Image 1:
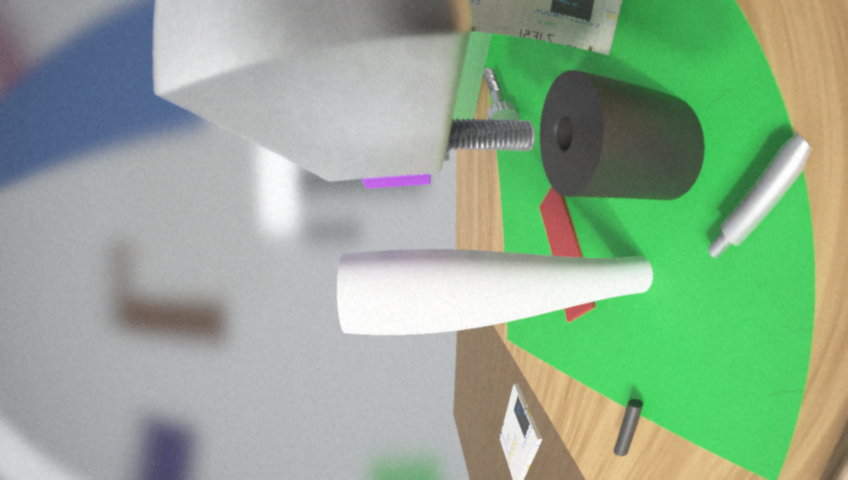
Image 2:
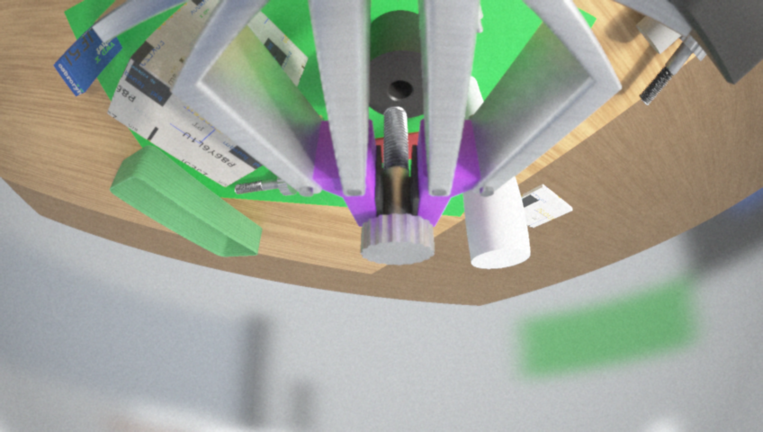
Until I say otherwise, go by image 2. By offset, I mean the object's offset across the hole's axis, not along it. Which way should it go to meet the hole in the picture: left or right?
Right
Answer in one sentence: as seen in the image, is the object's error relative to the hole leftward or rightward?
Its error is leftward.
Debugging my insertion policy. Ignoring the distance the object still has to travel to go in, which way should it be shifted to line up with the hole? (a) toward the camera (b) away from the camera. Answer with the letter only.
a
